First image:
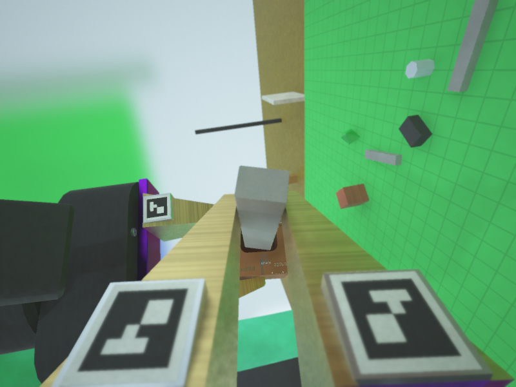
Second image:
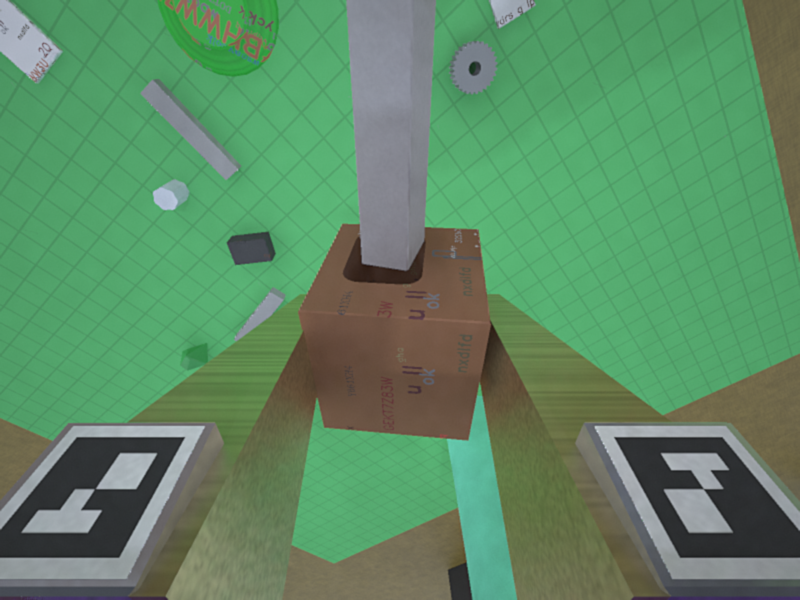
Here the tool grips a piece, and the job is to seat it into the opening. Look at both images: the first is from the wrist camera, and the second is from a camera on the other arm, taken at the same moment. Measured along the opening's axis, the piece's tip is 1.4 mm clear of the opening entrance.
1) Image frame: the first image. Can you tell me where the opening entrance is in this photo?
(258, 237)
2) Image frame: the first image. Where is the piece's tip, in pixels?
(258, 239)
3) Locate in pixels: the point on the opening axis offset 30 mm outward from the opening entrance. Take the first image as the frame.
(256, 223)
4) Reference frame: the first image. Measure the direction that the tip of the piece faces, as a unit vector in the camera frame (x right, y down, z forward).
[-0.01, 0.37, 0.93]
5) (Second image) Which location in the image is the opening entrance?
(386, 256)
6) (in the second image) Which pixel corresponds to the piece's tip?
(394, 250)
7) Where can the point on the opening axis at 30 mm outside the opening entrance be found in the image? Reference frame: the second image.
(381, 110)
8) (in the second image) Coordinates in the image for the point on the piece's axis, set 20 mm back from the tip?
(394, 159)
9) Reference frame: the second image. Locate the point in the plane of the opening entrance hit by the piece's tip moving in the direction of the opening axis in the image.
(394, 256)
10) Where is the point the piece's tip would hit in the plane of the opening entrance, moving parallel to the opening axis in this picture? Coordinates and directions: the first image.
(258, 240)
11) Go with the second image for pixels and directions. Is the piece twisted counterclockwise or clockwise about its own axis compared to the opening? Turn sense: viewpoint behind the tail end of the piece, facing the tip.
Clockwise
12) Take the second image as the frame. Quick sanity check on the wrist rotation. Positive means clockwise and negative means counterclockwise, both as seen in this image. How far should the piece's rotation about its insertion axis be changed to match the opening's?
-11°
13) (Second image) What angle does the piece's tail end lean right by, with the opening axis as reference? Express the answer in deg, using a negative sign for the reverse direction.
1
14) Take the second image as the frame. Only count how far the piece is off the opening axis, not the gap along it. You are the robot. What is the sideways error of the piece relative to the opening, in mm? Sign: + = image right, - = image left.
+2 mm
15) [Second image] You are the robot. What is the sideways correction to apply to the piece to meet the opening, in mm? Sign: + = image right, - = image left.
-2 mm
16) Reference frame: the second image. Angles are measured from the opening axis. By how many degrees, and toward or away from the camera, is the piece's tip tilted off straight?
2 degrees, toward the camera.
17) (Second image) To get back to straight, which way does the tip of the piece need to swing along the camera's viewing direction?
Away from the camera
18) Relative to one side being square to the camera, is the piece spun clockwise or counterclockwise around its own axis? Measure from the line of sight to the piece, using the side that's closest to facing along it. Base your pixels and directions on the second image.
Clockwise
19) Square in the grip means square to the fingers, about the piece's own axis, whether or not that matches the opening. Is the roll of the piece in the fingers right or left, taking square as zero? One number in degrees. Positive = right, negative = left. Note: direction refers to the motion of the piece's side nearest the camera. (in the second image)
-9
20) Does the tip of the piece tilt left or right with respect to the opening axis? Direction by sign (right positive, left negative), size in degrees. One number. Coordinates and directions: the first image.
-2
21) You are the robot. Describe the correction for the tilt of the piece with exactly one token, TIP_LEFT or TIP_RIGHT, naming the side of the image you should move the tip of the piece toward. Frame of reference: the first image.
TIP_RIGHT
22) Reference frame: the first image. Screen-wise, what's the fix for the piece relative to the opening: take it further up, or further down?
Take it further up on the screen.
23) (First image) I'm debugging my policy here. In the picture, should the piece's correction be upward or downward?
Upward
